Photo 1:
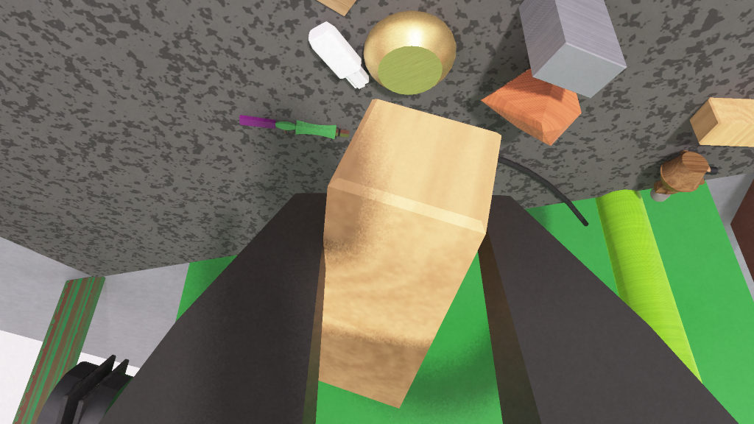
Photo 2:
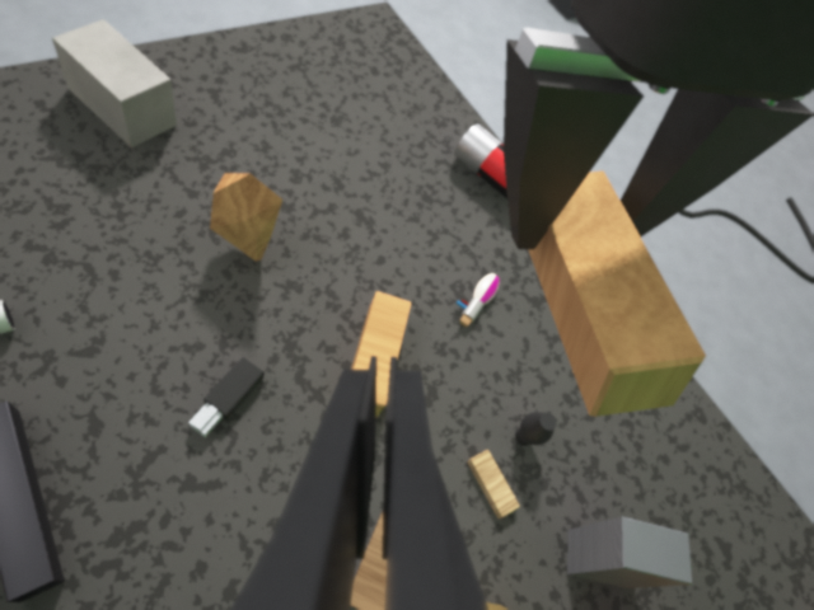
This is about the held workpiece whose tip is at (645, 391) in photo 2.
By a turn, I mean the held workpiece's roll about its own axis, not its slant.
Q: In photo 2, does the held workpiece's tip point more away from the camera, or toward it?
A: toward

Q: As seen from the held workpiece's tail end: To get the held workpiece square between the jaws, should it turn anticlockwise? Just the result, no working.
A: yes
